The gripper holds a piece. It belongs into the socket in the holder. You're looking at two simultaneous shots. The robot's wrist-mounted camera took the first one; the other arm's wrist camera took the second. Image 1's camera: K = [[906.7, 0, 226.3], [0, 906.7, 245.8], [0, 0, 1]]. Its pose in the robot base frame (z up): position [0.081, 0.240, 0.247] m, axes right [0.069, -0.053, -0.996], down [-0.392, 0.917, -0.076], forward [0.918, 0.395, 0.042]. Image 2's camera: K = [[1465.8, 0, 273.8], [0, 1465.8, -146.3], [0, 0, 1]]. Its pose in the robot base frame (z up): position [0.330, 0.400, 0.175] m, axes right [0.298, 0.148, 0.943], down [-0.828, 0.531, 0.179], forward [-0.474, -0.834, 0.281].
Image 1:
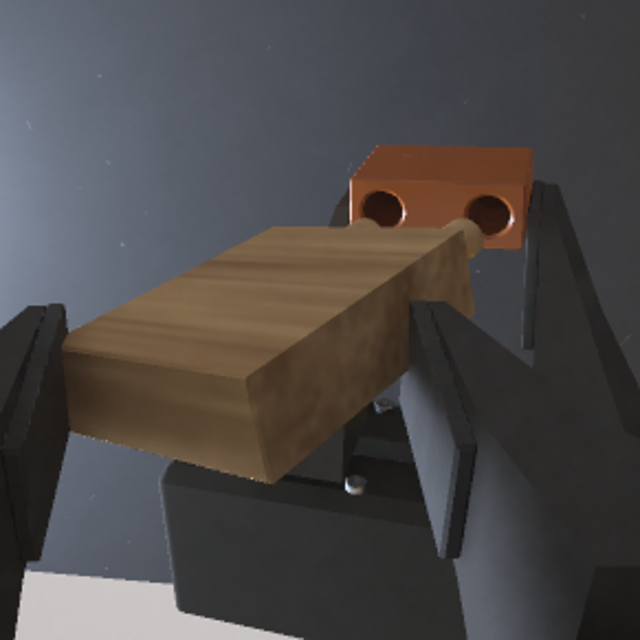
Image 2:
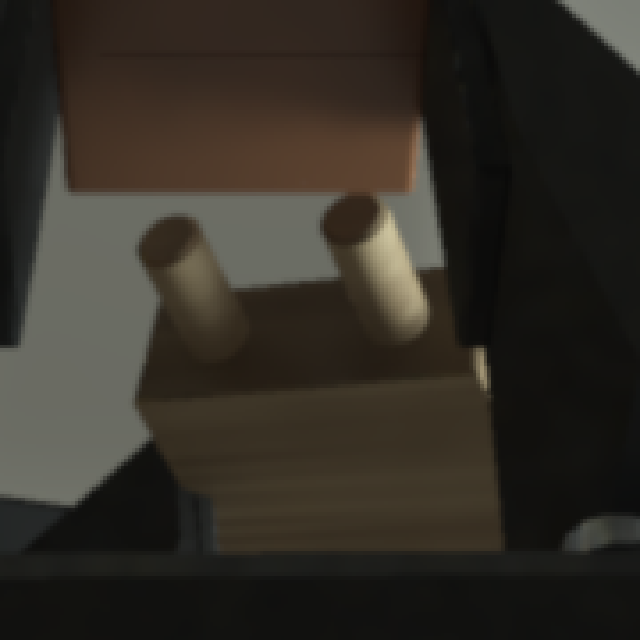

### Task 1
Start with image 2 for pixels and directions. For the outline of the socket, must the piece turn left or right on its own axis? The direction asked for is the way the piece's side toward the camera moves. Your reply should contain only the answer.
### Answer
Right
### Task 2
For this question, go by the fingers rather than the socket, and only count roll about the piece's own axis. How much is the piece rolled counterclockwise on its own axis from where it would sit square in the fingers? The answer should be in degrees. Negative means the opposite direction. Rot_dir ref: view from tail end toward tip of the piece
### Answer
14.4
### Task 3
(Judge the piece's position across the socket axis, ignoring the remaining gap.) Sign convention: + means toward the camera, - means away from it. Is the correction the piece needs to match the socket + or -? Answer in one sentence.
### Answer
The correction is -.
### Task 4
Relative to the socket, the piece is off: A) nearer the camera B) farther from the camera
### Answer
A
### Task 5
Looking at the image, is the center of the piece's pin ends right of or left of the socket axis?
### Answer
Right
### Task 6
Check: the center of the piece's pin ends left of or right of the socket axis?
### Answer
Right
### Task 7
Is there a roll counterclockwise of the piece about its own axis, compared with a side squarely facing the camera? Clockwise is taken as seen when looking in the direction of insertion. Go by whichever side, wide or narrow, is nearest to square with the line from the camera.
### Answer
Yes
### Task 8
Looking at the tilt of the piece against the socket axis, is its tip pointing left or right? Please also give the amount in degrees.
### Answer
19.5 degrees left
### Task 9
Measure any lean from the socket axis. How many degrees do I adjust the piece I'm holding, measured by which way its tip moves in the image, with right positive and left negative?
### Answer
19.5°
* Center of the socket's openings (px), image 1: (434, 213)
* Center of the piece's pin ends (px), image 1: (416, 235)
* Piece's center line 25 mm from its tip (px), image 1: (337, 286)
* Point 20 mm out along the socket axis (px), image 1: (415, 252)
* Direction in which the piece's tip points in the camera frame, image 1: [0.64, -0.33, 0.69]
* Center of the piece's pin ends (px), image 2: (257, 226)
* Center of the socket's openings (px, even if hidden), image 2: (240, 148)
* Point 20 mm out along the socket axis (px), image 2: (239, 292)
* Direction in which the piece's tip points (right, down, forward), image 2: [-0.32, -0.81, -0.50]
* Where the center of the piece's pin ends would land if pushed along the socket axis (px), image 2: (258, 154)
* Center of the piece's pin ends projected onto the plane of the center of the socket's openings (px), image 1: (424, 218)
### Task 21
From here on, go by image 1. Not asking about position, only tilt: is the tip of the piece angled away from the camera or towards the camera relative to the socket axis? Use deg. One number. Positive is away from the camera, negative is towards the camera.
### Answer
-8.9
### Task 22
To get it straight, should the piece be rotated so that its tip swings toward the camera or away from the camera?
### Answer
Away from the camera
